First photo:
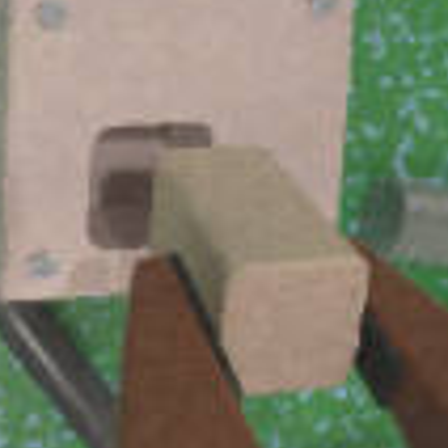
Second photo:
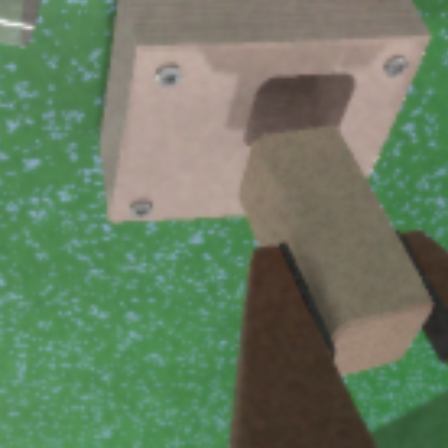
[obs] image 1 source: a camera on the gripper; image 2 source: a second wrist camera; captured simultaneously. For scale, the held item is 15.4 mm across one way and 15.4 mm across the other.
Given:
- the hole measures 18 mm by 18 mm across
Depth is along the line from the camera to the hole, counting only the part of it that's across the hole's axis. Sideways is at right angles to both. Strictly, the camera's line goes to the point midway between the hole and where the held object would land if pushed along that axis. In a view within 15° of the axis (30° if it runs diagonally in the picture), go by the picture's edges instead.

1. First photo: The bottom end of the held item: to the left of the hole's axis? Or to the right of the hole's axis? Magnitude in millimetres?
Right, 5 mm

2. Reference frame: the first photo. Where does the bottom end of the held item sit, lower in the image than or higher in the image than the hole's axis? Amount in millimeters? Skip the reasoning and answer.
Higher, 1 mm

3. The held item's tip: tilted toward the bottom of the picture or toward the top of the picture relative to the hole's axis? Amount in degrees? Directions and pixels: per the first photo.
Up, 4°

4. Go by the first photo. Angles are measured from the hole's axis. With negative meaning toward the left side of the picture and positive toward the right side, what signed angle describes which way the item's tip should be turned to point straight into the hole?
-6°

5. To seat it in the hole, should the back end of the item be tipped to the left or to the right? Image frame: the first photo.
right

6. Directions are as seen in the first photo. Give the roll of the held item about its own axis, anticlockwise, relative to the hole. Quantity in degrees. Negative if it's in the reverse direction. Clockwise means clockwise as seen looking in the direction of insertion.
0
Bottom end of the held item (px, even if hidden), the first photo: [208, 200]
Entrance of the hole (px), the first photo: [151, 186]
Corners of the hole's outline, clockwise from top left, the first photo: [91, 127], [215, 120], [206, 242], [85, 252]
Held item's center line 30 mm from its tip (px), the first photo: [275, 303]
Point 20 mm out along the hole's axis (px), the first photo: [200, 233]
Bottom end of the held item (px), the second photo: [287, 161]
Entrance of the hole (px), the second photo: [299, 112]
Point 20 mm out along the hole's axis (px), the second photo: [329, 204]
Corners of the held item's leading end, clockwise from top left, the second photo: [255, 136], [336, 124], [315, 184], [238, 196]
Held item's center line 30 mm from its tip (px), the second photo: [357, 308]
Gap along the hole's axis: 10 mm
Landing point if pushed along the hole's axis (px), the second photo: [273, 116]
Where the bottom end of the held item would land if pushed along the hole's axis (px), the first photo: [183, 179]

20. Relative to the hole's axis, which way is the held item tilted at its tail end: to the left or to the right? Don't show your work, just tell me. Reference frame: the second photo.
Right

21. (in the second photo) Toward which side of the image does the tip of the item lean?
Left
